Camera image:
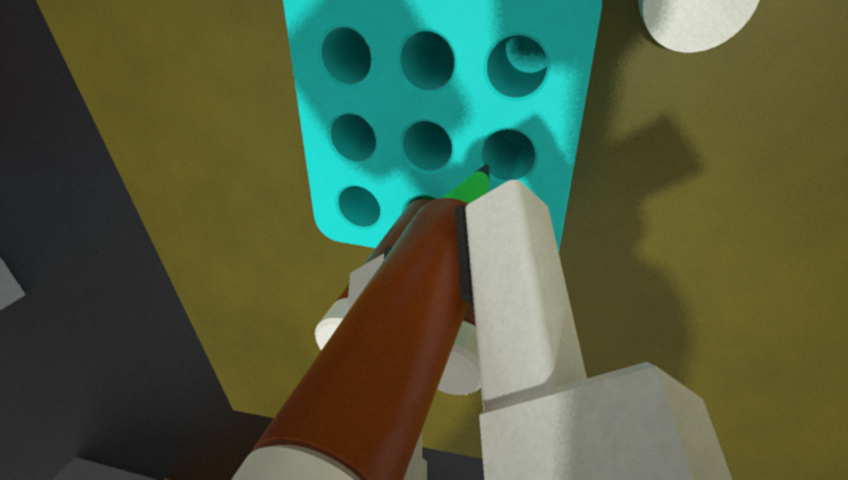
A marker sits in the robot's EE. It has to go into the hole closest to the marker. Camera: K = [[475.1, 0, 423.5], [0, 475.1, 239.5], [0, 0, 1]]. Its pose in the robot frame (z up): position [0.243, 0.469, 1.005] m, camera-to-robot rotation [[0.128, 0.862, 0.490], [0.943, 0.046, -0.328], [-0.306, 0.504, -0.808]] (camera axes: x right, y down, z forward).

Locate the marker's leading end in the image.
(486, 167)

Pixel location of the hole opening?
(507, 156)

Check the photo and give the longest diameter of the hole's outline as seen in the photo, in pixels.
55 px

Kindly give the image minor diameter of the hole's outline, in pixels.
51 px

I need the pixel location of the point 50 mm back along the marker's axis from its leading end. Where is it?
(420, 293)

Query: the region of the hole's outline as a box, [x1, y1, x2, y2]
[480, 130, 535, 181]

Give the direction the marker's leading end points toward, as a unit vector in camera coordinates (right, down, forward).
[0.31, -0.50, 0.81]

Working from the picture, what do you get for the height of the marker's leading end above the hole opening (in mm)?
23 mm

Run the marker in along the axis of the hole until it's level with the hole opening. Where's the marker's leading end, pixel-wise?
(503, 135)

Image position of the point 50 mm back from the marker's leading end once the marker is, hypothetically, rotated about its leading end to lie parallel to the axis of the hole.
(420, 293)

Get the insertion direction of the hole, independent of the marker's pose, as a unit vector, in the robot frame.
[0.00, 0.00, -1.00]

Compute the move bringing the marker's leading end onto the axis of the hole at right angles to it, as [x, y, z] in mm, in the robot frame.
[6.2, 0.9, 0.0]

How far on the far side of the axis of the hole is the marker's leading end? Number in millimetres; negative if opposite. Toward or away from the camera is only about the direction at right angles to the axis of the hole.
-5

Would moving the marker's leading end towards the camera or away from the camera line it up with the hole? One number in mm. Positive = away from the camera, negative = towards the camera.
5

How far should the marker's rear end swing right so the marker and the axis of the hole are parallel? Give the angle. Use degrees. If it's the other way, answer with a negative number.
0

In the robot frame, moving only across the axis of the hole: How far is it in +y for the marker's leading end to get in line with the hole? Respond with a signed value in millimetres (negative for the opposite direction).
1

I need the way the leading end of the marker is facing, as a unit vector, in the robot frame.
[0.00, 0.00, -1.00]

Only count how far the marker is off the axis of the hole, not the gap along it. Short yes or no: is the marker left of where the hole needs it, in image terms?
Yes

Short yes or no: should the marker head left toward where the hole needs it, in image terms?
No

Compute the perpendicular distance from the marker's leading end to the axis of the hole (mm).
6 mm
